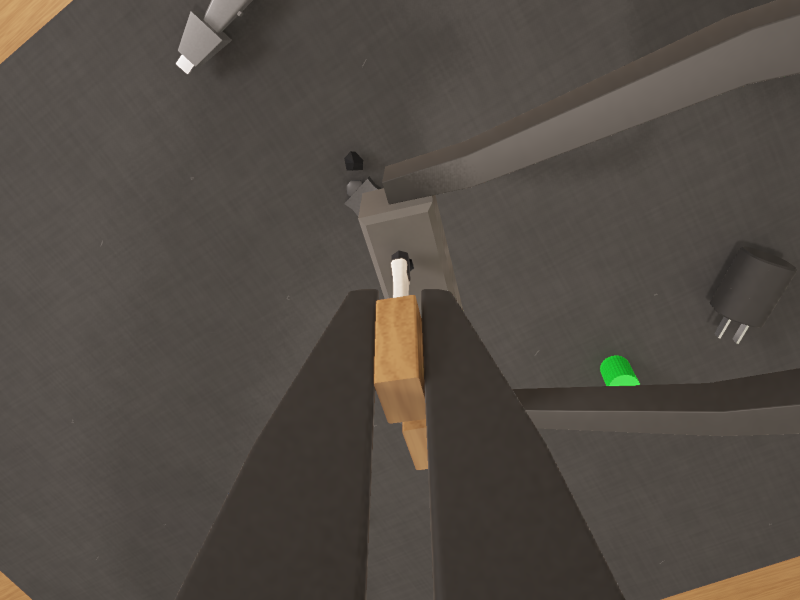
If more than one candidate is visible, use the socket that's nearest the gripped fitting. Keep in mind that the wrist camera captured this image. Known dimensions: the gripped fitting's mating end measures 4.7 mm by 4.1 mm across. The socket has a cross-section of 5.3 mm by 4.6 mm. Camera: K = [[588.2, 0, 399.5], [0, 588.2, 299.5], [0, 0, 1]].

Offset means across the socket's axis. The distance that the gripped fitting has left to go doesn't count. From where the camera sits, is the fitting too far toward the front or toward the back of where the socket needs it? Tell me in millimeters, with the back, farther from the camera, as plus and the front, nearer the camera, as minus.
-3.5 mm
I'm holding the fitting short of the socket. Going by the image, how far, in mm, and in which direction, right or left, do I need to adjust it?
0.9 mm, right
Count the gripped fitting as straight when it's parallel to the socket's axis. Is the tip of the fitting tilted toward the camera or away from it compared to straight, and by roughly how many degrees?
Toward the camera, 9°
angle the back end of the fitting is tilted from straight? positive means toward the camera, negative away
-9°
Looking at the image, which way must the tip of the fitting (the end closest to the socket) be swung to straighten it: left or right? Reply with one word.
right
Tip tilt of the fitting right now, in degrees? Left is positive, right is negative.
+2°
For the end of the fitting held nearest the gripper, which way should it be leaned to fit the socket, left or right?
left
